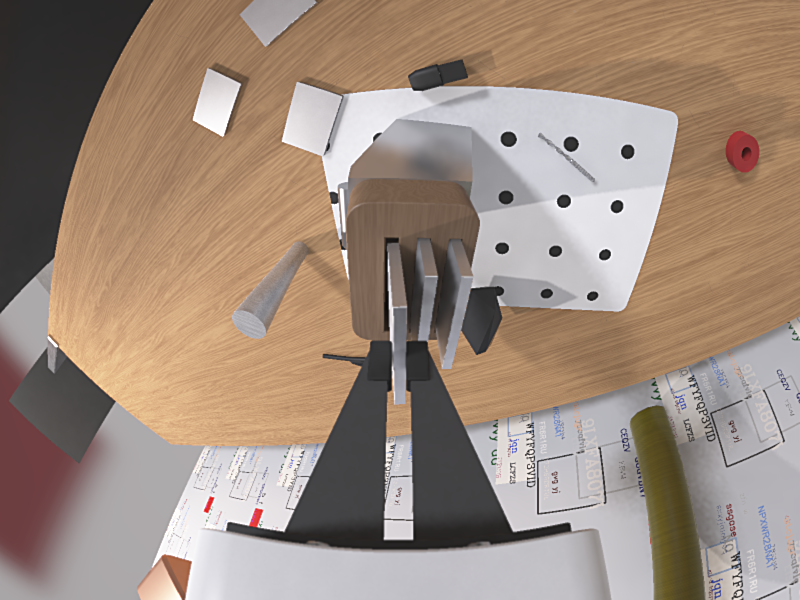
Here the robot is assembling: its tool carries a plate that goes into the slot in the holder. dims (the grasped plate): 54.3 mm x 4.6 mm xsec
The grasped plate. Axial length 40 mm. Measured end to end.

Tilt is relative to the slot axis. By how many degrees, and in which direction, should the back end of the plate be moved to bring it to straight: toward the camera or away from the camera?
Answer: 3°, away from the camera

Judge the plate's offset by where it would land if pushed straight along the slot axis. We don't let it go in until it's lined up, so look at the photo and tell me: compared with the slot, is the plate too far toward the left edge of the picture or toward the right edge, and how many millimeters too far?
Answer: Toward the right edge, 1.4 mm

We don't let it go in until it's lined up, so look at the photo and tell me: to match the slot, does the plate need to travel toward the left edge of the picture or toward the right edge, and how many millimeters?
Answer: Toward the left edge, 1.4 mm

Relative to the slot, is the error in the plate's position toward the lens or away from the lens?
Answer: Away from the lens

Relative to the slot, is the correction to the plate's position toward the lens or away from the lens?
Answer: Toward the lens

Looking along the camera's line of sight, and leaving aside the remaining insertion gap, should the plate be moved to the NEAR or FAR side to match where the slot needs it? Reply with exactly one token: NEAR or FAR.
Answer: NEAR

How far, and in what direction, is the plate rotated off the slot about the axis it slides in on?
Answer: 2 degrees counterclockwise

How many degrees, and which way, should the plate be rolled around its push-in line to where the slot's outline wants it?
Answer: 2° clockwise.

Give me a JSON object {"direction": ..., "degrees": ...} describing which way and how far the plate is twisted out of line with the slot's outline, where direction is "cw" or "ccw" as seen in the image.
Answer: {"direction": "ccw", "degrees": 2}
